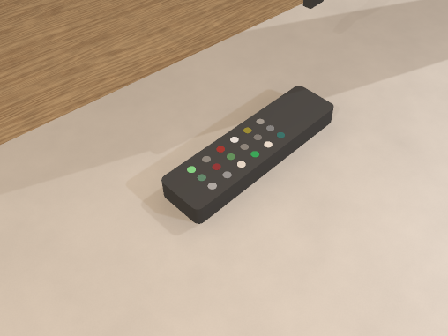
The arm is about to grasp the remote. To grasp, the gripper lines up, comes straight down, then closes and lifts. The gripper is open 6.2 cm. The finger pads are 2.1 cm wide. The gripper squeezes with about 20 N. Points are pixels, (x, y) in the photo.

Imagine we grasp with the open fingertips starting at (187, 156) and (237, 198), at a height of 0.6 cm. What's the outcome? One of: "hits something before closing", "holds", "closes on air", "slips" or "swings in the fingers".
holds
